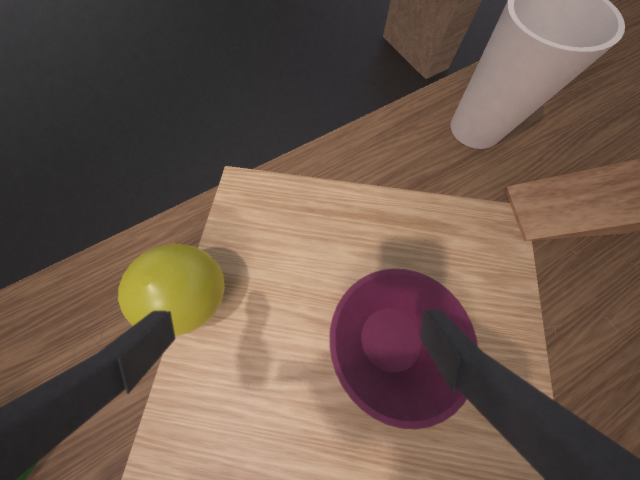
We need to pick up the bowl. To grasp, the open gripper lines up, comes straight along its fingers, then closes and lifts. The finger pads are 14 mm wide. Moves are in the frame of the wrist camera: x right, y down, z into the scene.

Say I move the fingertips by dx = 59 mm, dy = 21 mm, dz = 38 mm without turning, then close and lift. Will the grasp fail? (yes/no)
no

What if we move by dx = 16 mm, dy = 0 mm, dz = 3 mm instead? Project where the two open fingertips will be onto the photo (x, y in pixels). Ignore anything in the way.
[212, 322] and [453, 322]

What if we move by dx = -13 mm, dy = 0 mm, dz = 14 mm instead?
[164, 315] and [383, 314]

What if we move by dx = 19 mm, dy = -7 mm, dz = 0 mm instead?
[217, 308] and [465, 307]

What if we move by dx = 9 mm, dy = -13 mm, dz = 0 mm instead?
[194, 296] and [442, 295]
